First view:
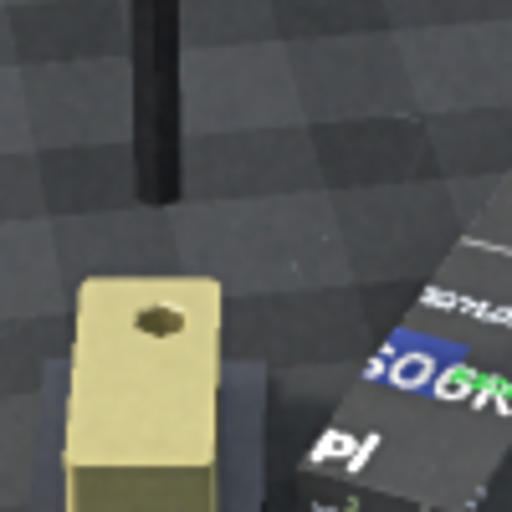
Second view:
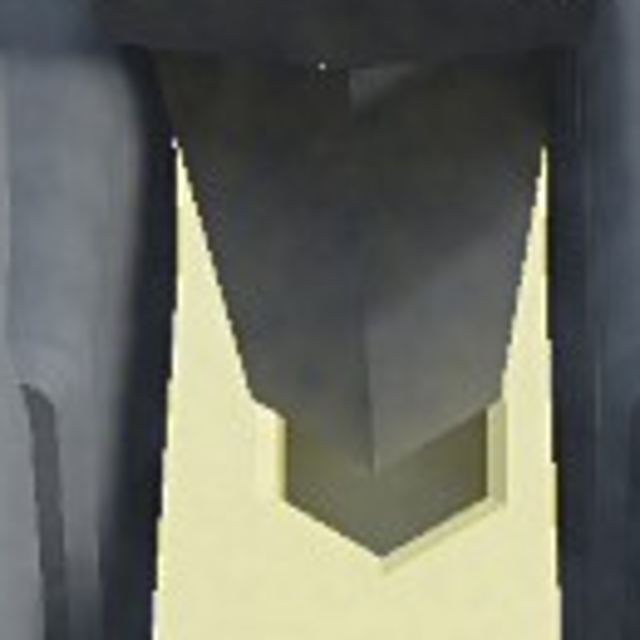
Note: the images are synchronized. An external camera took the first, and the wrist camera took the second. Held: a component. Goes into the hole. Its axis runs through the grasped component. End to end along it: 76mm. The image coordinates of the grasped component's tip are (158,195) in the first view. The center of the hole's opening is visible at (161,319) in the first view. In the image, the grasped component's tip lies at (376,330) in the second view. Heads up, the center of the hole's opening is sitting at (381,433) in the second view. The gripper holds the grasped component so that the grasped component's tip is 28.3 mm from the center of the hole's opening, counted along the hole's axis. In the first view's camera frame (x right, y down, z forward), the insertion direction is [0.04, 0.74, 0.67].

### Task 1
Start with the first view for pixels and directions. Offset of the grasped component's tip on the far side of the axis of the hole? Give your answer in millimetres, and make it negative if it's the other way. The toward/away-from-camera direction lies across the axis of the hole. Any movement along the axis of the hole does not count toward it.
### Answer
0
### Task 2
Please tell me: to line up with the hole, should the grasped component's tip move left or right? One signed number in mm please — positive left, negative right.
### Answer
0
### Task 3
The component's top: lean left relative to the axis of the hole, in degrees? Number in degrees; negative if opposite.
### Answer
0
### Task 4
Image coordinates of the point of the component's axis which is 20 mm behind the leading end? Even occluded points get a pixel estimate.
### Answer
(156,102)
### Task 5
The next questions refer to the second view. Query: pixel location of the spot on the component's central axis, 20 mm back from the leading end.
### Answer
(371,232)
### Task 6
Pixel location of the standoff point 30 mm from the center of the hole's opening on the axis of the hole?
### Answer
(375,327)
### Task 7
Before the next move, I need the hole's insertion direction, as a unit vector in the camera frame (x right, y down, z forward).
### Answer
[0.01, 0.23, 0.97]
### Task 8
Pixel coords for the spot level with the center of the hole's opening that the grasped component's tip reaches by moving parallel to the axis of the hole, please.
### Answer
(381,429)
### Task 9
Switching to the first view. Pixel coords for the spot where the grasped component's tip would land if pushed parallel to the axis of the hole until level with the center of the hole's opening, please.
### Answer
(161,319)
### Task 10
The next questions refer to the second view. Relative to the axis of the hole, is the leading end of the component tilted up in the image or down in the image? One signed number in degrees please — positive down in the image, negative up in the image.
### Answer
0
